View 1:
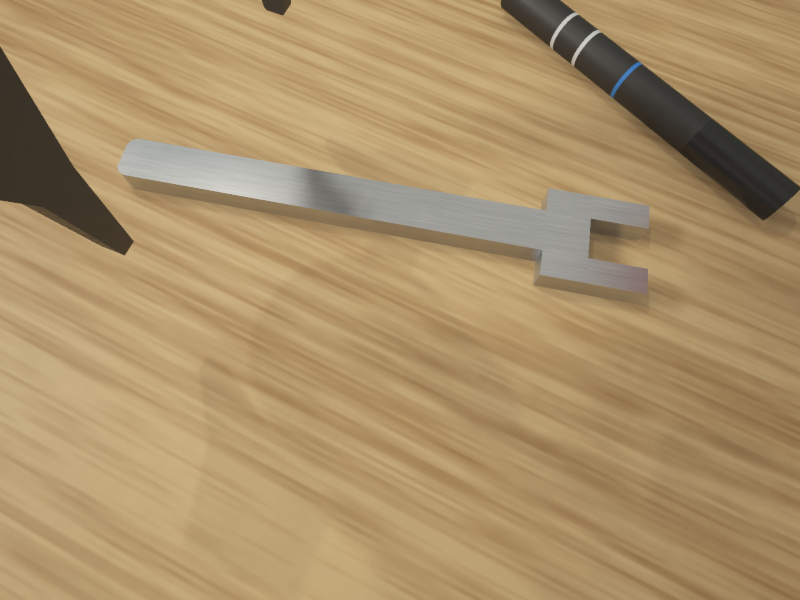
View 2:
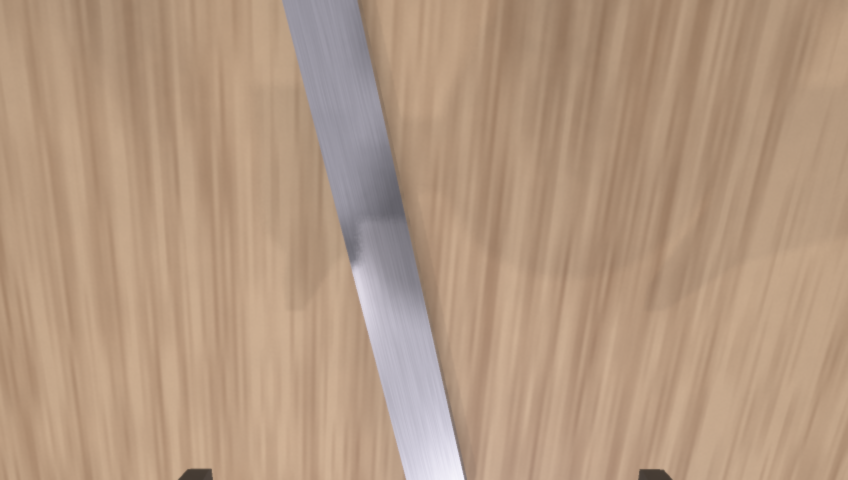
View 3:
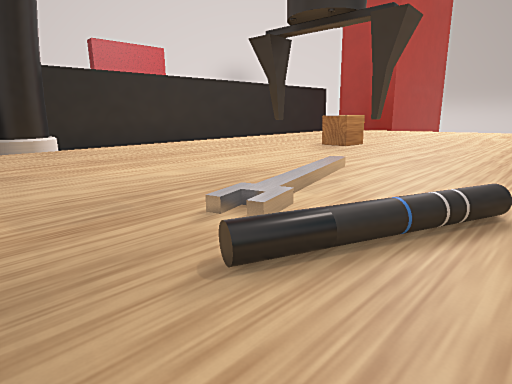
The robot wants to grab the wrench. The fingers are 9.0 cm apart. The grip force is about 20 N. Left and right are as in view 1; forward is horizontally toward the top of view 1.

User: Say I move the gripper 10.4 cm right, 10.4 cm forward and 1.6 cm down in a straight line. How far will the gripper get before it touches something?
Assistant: All the way
